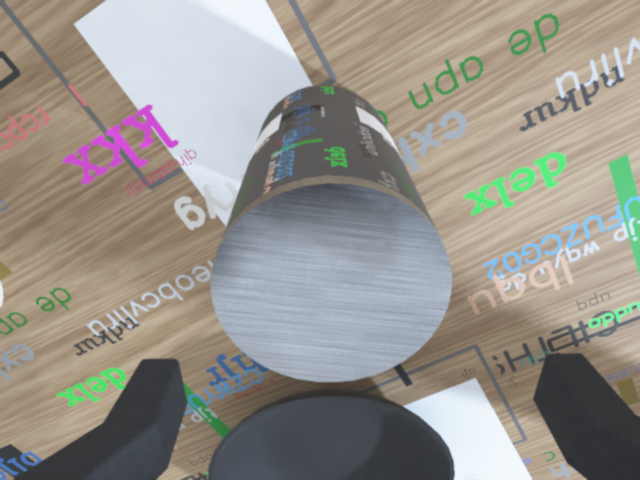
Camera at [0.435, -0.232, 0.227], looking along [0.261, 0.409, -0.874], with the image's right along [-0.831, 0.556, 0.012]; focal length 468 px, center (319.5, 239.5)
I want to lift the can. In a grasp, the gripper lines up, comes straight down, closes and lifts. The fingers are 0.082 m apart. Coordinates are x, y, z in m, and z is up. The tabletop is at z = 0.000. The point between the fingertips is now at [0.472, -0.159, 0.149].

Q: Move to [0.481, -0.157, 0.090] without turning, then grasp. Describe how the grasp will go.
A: It's held firmly, and lifts cleanly.
